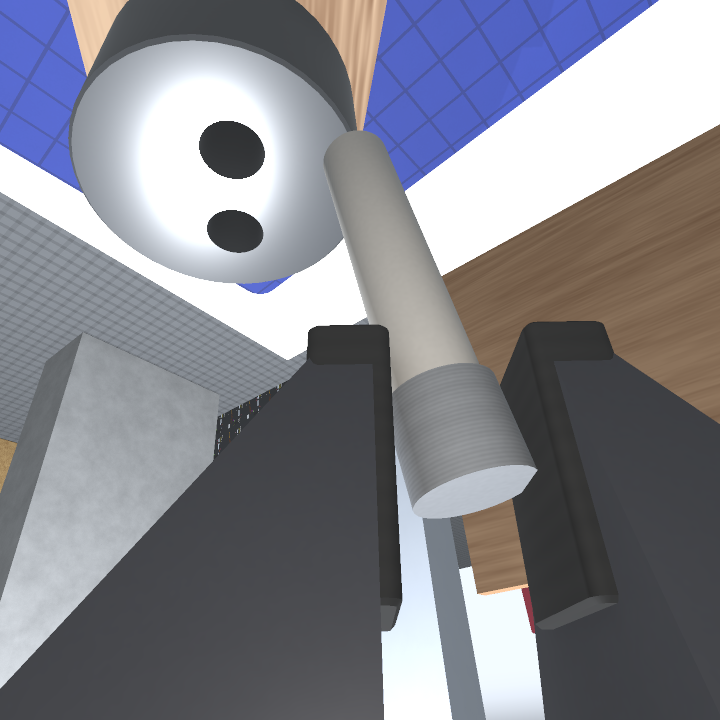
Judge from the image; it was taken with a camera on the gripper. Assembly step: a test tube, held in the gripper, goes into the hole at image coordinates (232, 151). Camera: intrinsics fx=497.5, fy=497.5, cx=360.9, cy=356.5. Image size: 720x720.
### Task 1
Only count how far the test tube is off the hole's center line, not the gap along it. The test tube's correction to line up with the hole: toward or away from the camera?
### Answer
Away

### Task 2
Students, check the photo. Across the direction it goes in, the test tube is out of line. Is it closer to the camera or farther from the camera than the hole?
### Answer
Closer

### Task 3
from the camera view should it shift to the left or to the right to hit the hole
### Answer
to the left

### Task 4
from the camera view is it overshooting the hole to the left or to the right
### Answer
to the right

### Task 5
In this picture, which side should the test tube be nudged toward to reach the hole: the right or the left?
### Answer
It should be nudged toward the left.

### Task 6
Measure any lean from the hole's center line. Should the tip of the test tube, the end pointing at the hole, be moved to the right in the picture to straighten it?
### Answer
Yes

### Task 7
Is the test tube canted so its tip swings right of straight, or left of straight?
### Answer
Left
